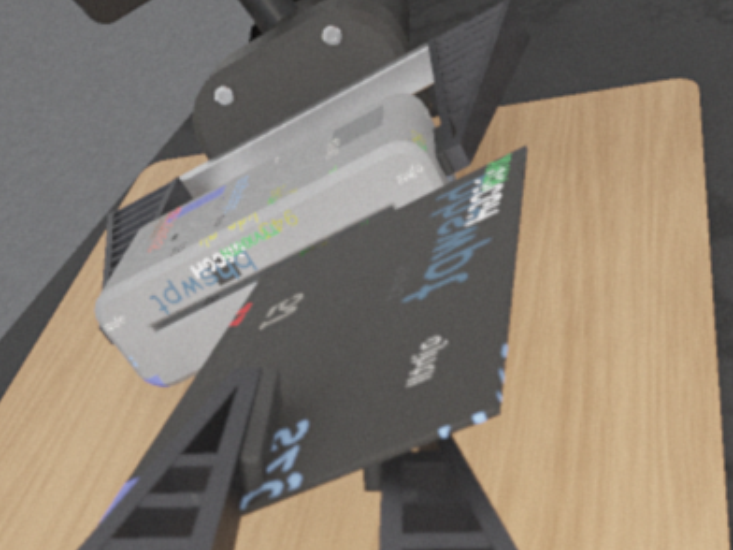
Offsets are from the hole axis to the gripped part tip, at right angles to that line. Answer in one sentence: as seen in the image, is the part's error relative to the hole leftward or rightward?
Its error is rightward.
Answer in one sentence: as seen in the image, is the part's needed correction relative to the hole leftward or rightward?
Its needed correction is leftward.
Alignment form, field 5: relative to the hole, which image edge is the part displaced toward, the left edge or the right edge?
Right edge
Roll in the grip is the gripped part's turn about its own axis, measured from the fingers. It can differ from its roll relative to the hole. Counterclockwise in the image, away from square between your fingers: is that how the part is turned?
Yes
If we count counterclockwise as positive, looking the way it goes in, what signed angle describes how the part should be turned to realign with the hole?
-1.6°
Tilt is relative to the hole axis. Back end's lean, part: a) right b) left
b
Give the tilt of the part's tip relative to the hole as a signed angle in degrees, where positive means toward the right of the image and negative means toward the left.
+8.0°
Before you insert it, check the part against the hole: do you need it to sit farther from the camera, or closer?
Farther
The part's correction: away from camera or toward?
Away from the camera.
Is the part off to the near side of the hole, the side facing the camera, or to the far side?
near
